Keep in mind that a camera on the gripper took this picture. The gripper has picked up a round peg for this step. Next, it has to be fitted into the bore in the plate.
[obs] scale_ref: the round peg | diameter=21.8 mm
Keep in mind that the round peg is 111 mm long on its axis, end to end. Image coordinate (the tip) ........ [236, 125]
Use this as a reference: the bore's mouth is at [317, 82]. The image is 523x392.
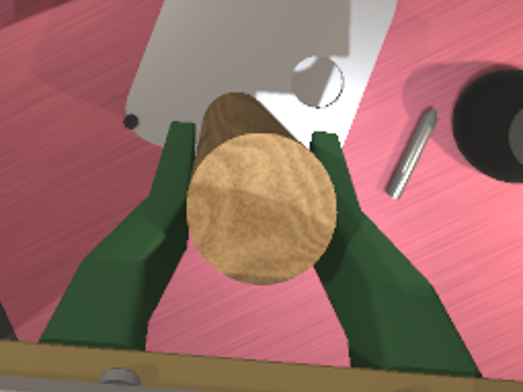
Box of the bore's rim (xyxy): [291, 56, 343, 108]
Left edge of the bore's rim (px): [291, 82]

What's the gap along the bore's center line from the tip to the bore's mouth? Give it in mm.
Hard to tell when looking along the axis: roughly 47 to 75 mm. A look from the side would help.
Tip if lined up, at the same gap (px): [341, 98]
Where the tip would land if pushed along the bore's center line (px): [239, 102]
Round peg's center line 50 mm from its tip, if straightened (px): [231, 155]

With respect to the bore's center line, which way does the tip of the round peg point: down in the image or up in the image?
Down

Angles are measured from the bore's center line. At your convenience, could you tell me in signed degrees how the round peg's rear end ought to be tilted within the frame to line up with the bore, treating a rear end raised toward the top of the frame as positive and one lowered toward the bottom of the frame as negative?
-2°

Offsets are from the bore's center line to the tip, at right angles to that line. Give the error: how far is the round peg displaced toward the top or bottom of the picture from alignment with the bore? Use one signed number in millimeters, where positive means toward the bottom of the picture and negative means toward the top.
+9.0 mm

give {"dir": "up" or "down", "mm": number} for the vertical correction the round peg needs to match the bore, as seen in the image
{"dir": "up", "mm": 9.0}

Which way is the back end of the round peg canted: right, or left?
It's canted right.

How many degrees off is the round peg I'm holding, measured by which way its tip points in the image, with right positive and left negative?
-3°
